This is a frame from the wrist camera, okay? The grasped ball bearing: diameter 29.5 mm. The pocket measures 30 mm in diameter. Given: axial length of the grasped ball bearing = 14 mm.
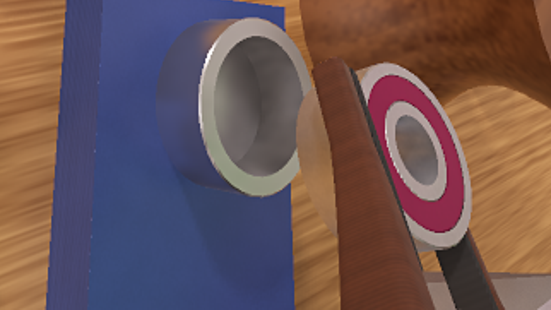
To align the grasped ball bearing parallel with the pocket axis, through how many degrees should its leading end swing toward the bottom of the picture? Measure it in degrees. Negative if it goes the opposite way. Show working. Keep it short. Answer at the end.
Leading end at (352, 164)
10 mm back along its center line: (398, 153)
If it were straight, that would be at (401, 171)
The difference has a component of 17.4 px toward the top of the picture
At about 6.31 px/mm, that's 17.4 / 6.31 = 2.8 mm
Its rear end leans asin(2.8 / 10) = 16° that way, so its leading end points toward the bottom of the picture
Answer: -16
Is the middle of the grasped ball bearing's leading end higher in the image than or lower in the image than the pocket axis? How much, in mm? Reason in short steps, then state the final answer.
Leading end at (352, 164), pocket at (261, 104)
Gap along the axis ≈ 30.7 mm
Pushed straight in, it lands at (233, 147)
Its miss has a component of 45.8 px toward the bottom of the picture
Scale that way ≈ 4.85 px/mm
Offset = 45.8 / 4.85 = 9.4 mm
Answer: lower, 9.4 mm
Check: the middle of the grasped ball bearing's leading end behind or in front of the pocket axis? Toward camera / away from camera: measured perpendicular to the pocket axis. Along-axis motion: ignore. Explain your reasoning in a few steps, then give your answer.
Leading end at (352, 164), pocket at (261, 104)
Gap along the axis ≈ 30.7 mm
Pushed straight in, it lands at (233, 147)
Its miss has a component of 26.3 px toward the viewer
Scale that way ≈ 3.15 px/mm
Offset = 26.3 / 3.15 = 8.3 mm
Answer: in front
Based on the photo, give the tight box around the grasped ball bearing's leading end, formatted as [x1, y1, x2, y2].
[296, 82, 406, 257]
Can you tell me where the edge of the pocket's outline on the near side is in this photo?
(213, 98)
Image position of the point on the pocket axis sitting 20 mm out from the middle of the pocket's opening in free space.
(333, 109)
